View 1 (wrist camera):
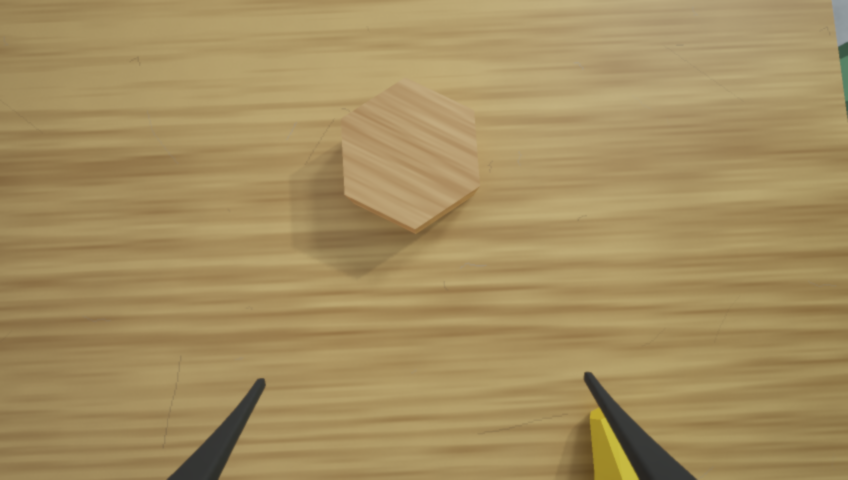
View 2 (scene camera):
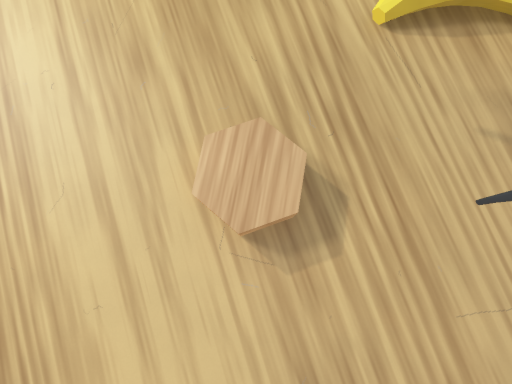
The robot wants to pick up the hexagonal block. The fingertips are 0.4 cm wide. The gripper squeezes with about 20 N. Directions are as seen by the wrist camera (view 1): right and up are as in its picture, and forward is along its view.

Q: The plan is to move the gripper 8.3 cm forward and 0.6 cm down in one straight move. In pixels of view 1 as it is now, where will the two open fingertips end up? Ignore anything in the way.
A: (325, 340) and (522, 336)

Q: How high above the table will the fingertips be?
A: -2.8 cm

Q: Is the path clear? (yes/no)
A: no

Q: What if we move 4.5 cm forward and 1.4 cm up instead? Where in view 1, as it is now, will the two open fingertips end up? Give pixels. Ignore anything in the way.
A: (305, 315) and (543, 311)
